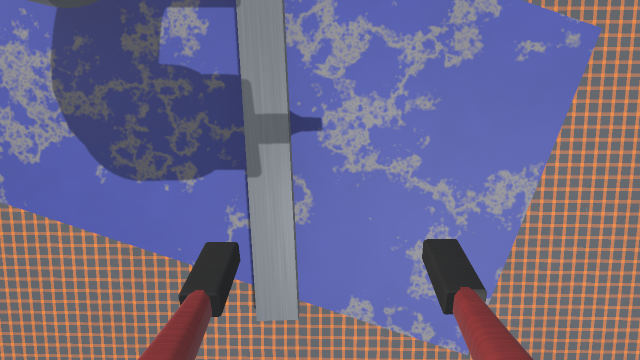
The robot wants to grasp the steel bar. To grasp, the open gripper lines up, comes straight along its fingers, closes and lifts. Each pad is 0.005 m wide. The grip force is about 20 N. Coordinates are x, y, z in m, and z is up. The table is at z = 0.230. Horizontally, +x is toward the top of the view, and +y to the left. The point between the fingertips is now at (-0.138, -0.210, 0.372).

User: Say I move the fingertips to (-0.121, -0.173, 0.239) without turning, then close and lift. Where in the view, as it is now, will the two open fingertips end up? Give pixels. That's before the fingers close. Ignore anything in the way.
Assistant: (225, 161) and (315, 159)

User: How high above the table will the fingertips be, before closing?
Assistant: 0.009 m

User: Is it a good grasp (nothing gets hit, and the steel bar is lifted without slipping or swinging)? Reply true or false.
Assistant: true

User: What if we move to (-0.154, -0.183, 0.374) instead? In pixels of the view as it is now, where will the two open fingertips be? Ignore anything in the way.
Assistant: (154, 304) and (335, 302)

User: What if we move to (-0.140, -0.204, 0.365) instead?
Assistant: (226, 251) and (398, 249)

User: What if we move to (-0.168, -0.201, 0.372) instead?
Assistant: (214, 343) and (391, 341)

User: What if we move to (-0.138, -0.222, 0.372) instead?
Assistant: (279, 252) and (462, 249)

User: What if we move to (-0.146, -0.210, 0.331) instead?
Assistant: (261, 242) and (399, 240)

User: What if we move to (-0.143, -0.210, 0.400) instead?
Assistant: (216, 305) and (447, 302)

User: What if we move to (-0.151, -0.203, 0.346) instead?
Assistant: (236, 264) and (386, 262)
